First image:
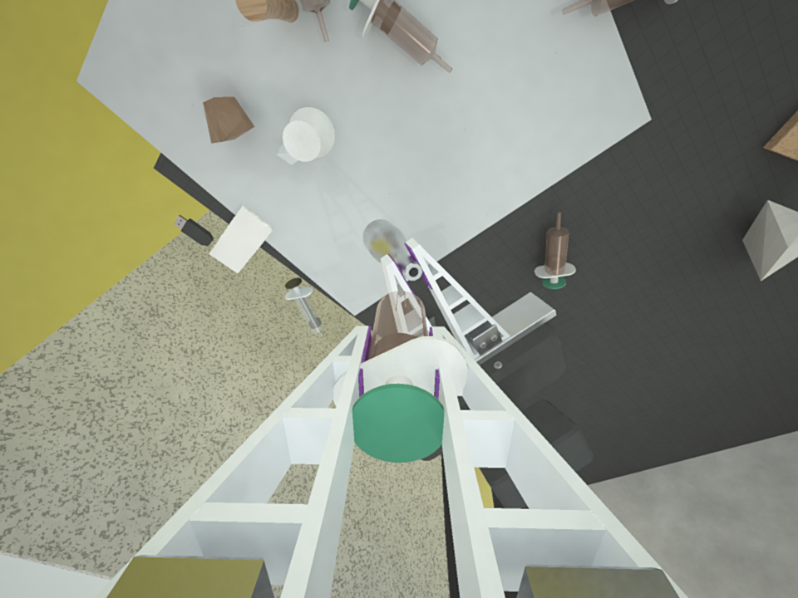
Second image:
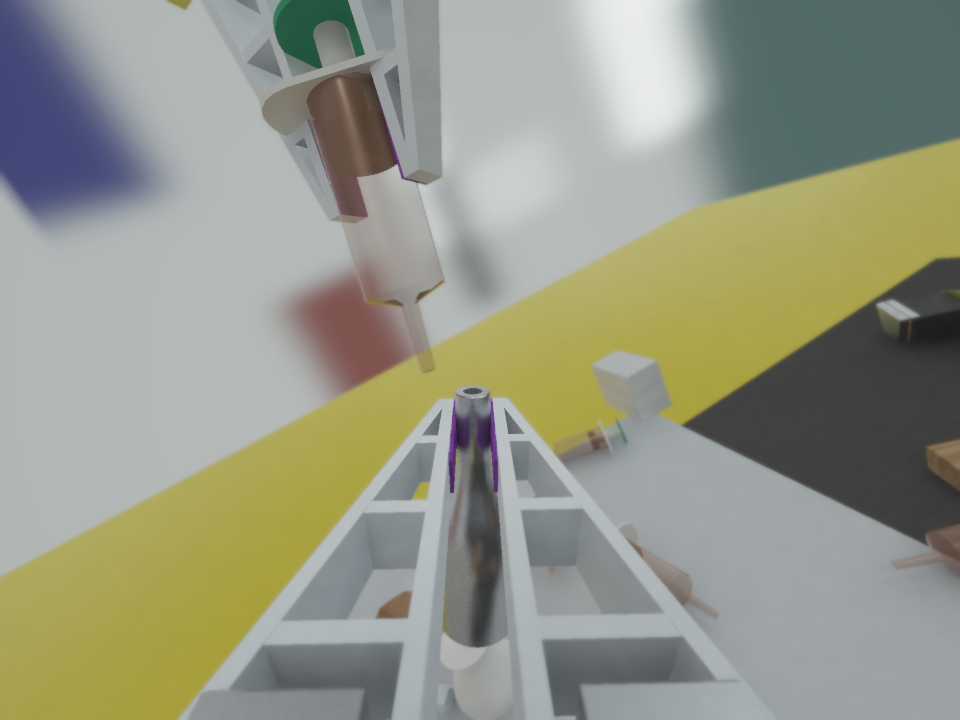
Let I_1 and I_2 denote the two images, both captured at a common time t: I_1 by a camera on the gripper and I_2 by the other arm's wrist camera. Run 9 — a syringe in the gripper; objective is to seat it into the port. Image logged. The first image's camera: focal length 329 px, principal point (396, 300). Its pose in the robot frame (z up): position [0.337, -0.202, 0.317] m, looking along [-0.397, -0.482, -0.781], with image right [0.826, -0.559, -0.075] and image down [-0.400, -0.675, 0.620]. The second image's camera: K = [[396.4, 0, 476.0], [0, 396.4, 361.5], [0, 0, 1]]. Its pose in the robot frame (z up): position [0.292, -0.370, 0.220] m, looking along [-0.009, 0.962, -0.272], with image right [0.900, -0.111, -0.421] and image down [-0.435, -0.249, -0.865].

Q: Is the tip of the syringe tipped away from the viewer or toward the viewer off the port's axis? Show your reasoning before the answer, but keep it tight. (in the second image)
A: If it were straight, the syringe would be seen about 74° from end-on
It's seen about 85° from end-on
Its tail end leans 85 - 74 = 11° away from the viewer, so its tip points toward the viewer
=> Toward
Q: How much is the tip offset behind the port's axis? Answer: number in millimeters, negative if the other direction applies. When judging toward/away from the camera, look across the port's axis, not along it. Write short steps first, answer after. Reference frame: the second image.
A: The second image: tip at (428, 371), port at (472, 391)
The first image: tip at (401, 293), port at (413, 272)
Let g be the gap along the axis, d the offset away from the second image's camera, and s the offset to the right in the second image
s ≈ -10.8 mm
In the second image it looks 5.2 mm out along the axis: 0.95 g + 0.33 d + 0.02 s = 5.2
In the first image it looks 3.2 mm out along the axis: 0.46 g - 0.88 d + 0.13 s = 3.2
Solving: g = 6.4 mm, d = -1.9 mm
=> -1.9
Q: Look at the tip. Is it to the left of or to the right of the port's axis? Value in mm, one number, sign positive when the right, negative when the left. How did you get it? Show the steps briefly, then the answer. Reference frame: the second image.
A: Tip at (428, 371), port at (472, 391)
Gap along the axis ≈ 6.3 mm
Pushed straight in, it lands at (430, 395)
Its miss has a component of 42.7 px to the left
Scale that way ≈ 3.95 px/mm
Offset = 42.7 / 3.95 = 10.8 mm
=> -10.8
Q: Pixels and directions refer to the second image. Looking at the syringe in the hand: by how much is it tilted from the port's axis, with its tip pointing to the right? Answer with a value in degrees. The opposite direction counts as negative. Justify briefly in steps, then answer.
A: Tip at (428, 371)
50 mm back along its center line: (369, 166)
If it were straight, that would be at (417, 146)
The difference has a component of 53.4 px to the left
At about 4.51 px/mm, that's 53.4 / 4.51 = 11.8 mm
Its tail end leans asin(11.8 / 50) = 14° that way, so its tip points to the right
=> 14
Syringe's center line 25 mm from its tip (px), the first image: (400, 318)
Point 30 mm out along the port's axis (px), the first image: (437, 297)
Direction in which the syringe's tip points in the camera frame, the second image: [0.27, 0.96, 0.10]
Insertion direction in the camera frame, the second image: [0.02, 0.97, 0.26]
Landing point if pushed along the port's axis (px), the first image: (397, 288)
